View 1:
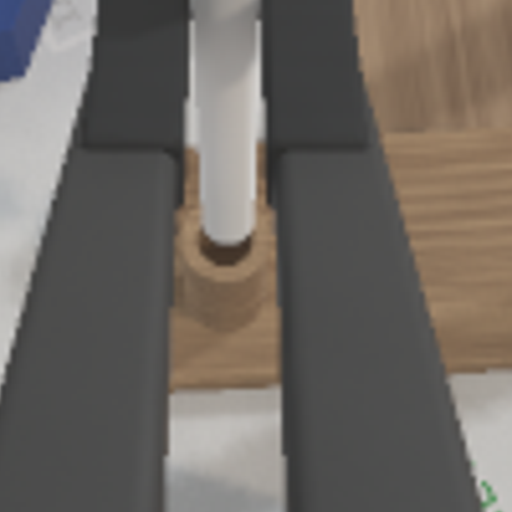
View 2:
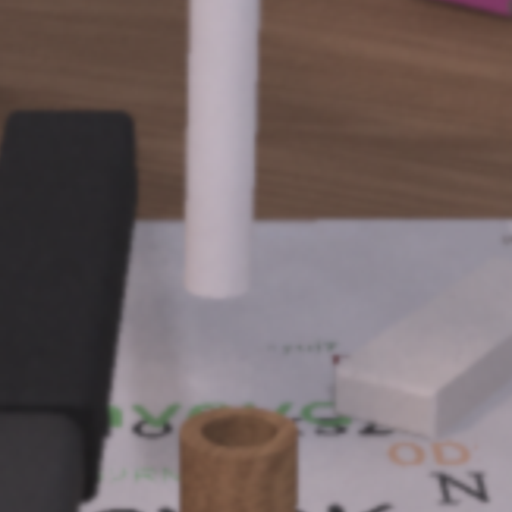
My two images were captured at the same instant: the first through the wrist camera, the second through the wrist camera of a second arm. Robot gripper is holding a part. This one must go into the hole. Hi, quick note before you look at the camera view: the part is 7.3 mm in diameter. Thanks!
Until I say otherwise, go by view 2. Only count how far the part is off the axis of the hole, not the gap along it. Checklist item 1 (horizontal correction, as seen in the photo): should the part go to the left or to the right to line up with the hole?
Right
